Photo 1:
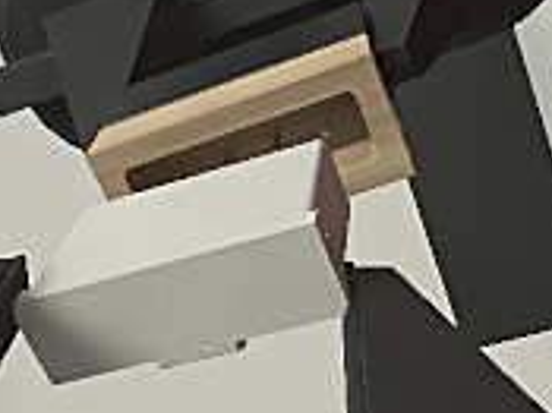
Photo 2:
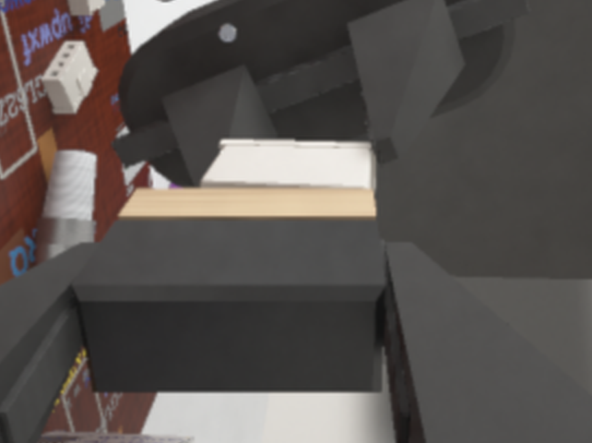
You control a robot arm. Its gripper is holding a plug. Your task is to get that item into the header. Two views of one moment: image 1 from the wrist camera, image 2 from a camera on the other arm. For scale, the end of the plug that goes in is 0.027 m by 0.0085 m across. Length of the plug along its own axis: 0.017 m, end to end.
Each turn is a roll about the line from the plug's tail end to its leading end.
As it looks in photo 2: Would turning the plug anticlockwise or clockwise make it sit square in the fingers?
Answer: Anticlockwise
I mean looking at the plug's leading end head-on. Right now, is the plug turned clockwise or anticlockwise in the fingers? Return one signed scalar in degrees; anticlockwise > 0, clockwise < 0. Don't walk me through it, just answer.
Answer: -21
